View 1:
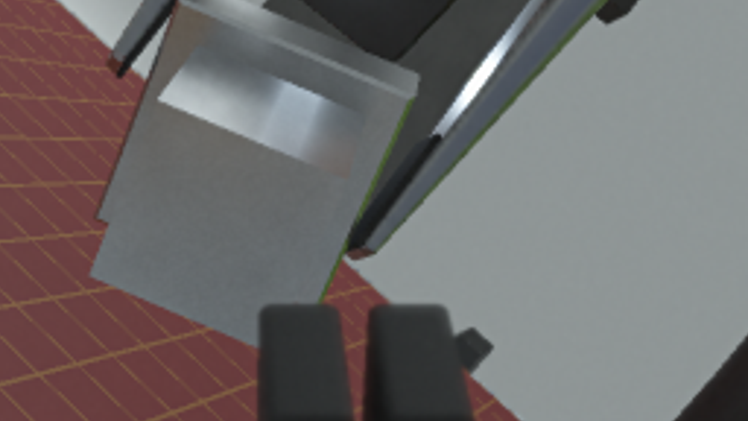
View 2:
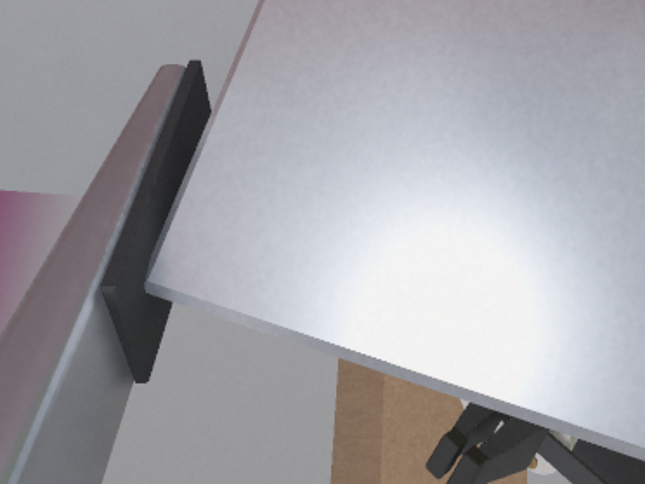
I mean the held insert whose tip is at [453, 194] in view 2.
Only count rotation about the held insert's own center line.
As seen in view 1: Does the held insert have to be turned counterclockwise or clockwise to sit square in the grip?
Clockwise
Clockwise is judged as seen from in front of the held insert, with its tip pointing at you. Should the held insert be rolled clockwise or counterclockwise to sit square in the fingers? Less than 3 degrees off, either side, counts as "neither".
Clockwise
